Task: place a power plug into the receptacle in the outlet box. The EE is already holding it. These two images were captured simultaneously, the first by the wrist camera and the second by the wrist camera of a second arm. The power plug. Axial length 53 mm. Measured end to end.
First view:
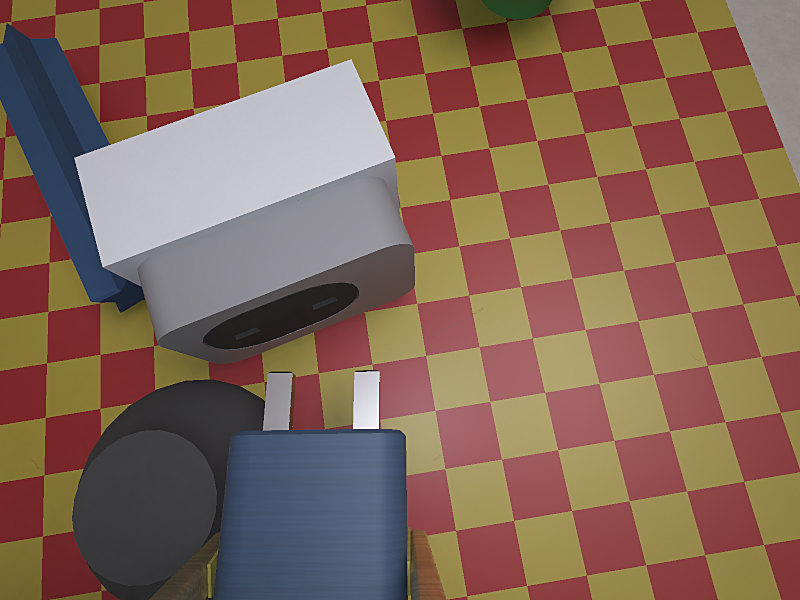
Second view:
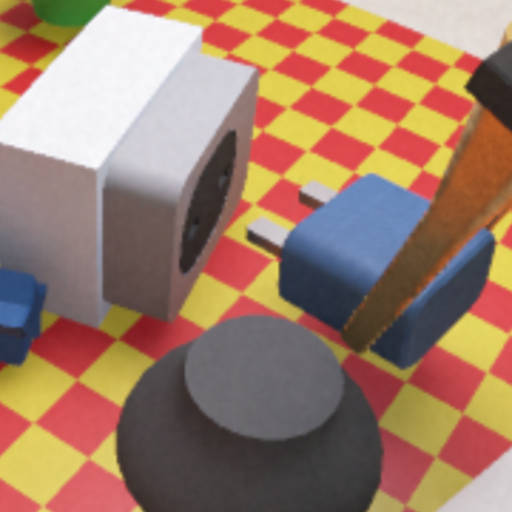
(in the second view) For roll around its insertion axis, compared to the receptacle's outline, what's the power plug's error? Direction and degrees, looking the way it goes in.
Clockwise 2°

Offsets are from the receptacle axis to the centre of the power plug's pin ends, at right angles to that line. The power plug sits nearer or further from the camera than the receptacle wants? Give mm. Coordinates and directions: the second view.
Further, 4 mm.

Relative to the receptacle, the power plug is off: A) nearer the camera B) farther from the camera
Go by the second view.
B

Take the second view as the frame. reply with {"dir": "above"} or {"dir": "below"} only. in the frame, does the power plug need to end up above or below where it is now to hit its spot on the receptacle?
{"dir": "below"}

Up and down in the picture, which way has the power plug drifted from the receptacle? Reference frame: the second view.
Up

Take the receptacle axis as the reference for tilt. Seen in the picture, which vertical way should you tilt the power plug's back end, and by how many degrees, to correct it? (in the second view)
Up, 9°

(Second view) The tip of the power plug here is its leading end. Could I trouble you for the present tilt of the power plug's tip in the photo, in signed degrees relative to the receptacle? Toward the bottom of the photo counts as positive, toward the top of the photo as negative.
-9°

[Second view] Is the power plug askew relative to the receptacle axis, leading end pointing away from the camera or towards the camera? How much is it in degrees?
away, 20°

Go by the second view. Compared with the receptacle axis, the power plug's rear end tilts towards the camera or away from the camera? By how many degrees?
towards, 20°
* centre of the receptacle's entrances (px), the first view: (285, 318)
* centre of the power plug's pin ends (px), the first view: (324, 372)
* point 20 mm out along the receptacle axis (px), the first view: (310, 389)
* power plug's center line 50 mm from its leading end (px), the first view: (315, 594)
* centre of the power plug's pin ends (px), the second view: (279, 208)
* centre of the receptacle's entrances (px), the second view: (209, 201)
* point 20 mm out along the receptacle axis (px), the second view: (282, 223)
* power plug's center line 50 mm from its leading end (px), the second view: (442, 296)
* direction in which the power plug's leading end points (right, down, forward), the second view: [-0.71, -0.49, 0.51]
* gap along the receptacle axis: 17 mm
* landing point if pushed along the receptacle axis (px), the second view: (216, 189)
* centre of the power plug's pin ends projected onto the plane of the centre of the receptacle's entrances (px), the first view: (302, 311)

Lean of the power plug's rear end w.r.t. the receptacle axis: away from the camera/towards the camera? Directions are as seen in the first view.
towards

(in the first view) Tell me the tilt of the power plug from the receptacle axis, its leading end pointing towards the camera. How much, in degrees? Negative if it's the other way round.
-3

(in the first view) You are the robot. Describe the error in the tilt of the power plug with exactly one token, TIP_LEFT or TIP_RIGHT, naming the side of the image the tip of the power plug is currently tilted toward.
TIP_RIGHT

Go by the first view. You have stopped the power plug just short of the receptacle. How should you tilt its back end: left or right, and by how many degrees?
Right, 22°
